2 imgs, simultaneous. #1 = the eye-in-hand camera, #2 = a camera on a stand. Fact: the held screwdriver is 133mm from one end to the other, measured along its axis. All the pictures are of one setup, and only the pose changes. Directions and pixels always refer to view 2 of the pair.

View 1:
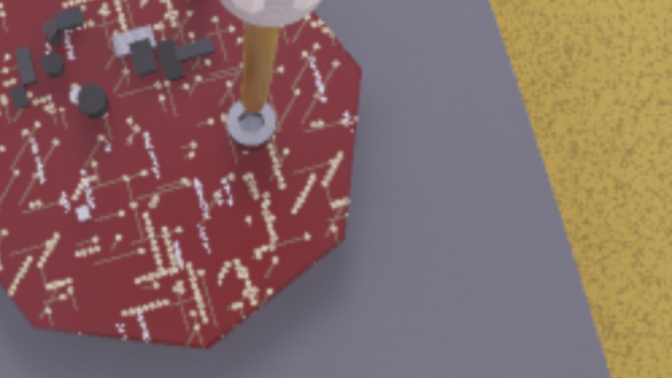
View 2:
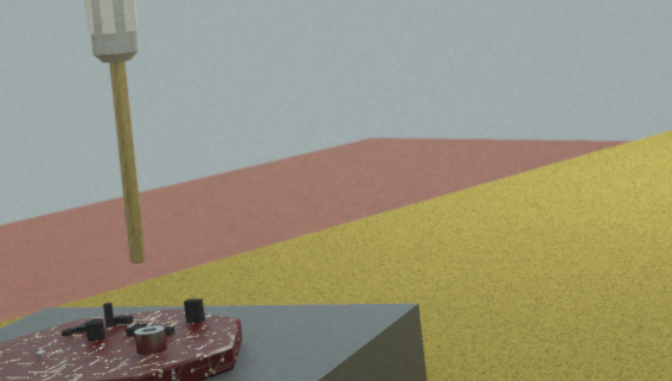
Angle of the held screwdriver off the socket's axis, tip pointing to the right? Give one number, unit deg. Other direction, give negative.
-1.5
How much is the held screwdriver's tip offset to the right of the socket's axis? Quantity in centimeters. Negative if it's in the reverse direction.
-0.1
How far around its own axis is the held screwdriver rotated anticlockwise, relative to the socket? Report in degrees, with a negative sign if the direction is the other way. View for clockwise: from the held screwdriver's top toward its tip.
11.5
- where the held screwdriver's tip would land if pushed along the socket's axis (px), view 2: (147, 331)
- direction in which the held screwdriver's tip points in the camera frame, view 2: [0.09, 0.99, 0.11]
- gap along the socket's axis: 2.5 cm

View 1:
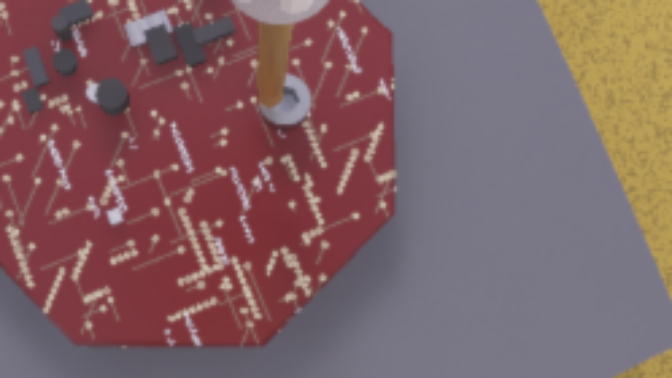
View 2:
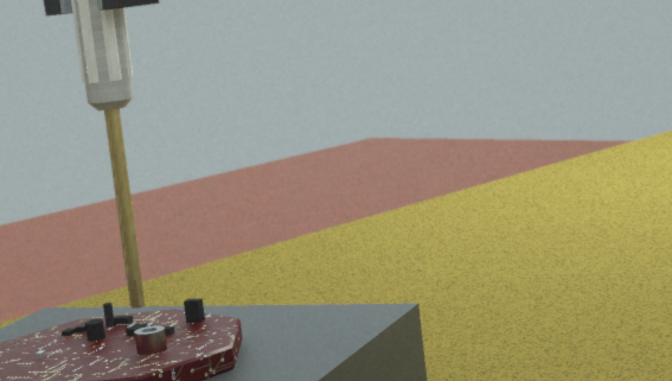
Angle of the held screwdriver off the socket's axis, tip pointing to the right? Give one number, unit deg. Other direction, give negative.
0.0
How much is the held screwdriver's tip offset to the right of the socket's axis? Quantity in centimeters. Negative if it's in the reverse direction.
-0.3
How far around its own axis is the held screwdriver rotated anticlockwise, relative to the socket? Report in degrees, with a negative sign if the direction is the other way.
-14.6
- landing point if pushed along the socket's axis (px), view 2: (140, 330)
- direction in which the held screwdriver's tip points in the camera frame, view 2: [0.12, 0.99, 0.10]
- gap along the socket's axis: 0.8 cm
